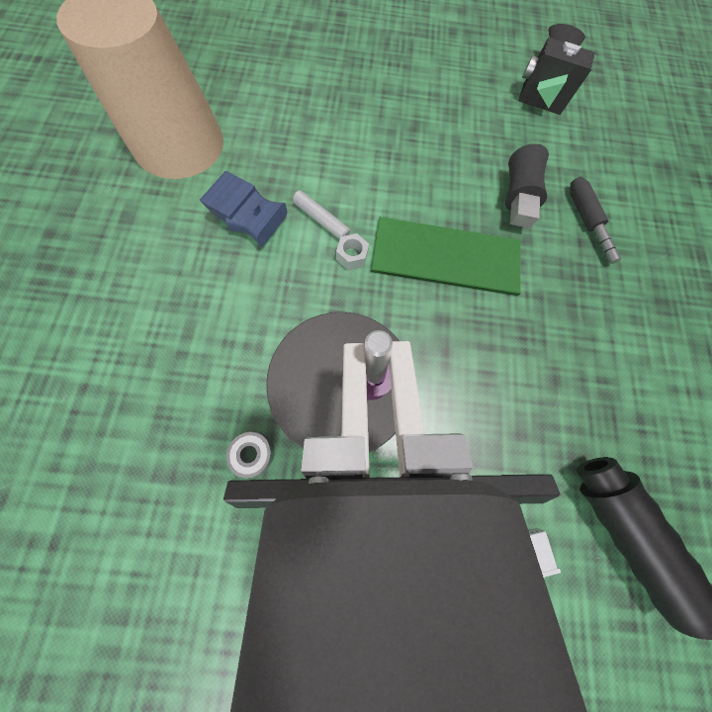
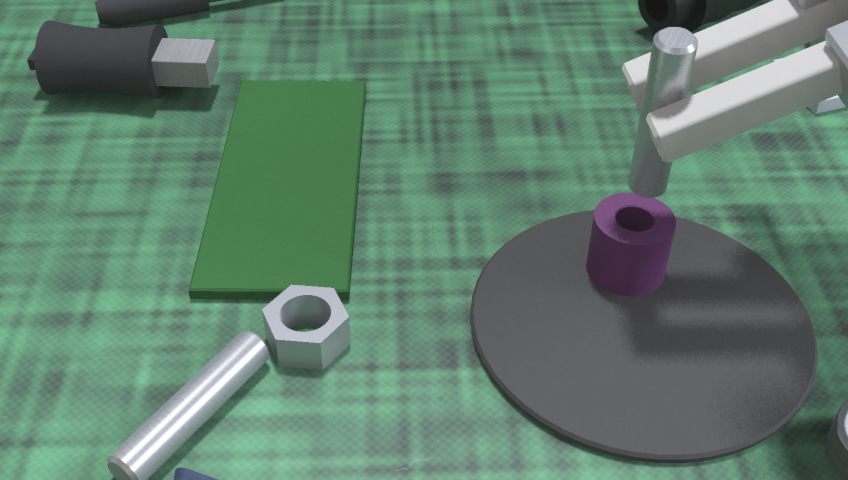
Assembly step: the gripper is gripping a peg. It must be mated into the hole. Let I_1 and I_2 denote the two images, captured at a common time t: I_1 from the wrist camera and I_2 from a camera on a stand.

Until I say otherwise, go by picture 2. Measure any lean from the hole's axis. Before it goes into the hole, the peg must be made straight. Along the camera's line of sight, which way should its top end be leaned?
Away from the camera
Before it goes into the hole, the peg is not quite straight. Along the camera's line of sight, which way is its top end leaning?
Toward the camera
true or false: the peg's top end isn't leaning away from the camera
true
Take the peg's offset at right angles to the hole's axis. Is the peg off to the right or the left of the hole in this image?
The right
